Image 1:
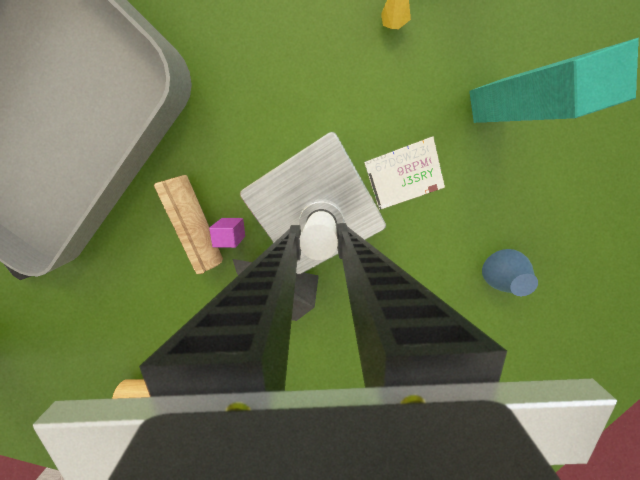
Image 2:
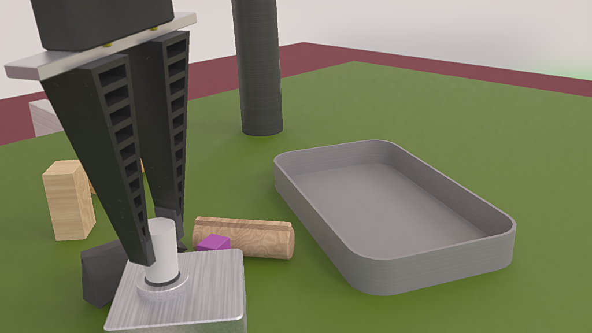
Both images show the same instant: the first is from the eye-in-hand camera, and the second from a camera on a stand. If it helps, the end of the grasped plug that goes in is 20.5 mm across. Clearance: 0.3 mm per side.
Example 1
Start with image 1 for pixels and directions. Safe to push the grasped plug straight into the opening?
Yes. It's lined up and straight, so slide it straight in.
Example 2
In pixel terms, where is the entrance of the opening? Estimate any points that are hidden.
(321, 224)
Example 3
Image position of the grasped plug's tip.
(321, 224)
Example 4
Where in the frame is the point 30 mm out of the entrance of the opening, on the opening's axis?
(318, 240)
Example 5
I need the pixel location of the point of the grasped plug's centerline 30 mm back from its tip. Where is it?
(318, 241)
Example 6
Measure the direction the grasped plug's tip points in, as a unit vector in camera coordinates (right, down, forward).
[0.06, -0.37, 0.93]
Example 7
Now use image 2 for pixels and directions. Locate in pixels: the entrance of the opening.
(162, 276)
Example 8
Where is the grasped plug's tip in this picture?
(162, 273)
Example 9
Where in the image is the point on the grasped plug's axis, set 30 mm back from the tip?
(155, 228)
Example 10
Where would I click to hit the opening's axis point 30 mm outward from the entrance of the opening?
(156, 231)
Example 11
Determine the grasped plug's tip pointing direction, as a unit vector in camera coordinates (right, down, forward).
[0.03, 0.93, 0.37]
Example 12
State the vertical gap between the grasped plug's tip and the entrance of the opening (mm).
2 mm
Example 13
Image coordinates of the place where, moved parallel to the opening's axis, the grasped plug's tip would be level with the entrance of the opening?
(162, 276)
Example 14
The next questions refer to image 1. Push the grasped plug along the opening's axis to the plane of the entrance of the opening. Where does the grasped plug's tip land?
(321, 223)
